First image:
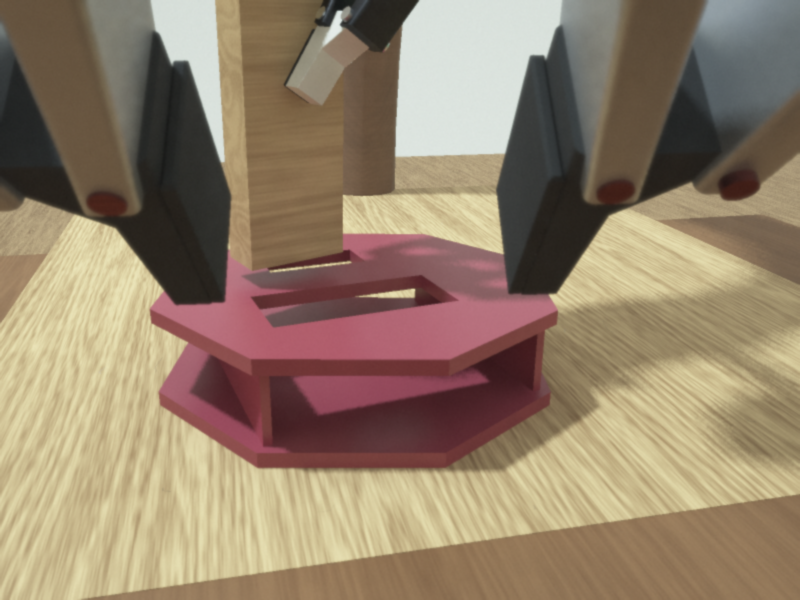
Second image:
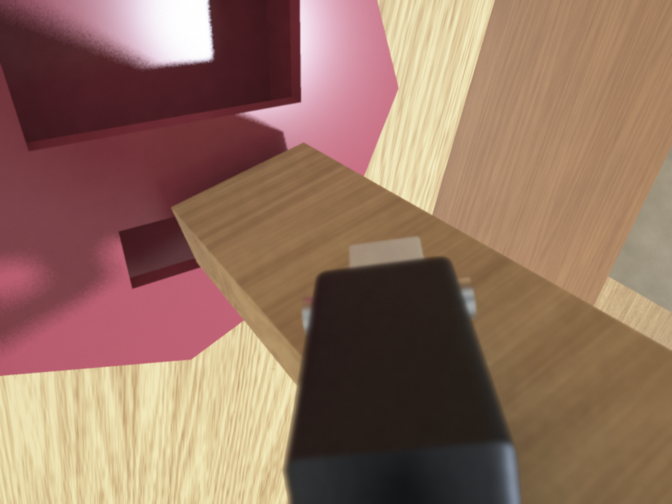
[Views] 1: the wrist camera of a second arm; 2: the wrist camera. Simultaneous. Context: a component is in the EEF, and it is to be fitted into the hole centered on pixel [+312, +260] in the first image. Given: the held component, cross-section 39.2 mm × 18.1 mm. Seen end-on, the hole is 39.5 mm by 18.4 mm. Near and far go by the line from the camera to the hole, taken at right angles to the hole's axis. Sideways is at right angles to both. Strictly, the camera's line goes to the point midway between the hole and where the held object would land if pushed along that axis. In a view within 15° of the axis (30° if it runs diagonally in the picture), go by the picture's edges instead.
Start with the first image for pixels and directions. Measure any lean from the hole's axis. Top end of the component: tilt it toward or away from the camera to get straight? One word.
away

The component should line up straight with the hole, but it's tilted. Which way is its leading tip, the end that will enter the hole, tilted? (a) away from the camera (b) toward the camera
a

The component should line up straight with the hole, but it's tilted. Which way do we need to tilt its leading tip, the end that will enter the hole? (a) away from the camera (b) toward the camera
b

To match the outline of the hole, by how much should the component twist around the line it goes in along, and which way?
Clockwise, 13°.

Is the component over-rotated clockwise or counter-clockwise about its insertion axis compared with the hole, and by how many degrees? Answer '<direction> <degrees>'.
counter-clockwise 13

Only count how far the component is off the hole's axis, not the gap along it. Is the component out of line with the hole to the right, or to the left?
left

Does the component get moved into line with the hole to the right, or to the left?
right

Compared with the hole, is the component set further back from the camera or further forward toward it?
Further forward

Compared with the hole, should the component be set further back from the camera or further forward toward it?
Further back

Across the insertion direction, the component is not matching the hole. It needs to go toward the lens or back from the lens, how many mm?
Back from the lens, 15.2 mm.
